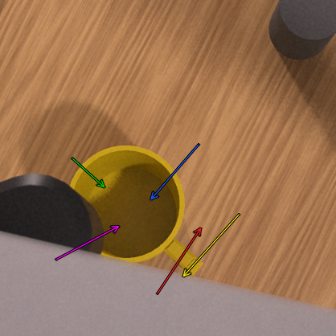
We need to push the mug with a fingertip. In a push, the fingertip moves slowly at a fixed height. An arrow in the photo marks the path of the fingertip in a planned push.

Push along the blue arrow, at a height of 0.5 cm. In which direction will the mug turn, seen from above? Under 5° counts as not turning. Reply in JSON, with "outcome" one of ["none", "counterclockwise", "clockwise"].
{"outcome": "none"}
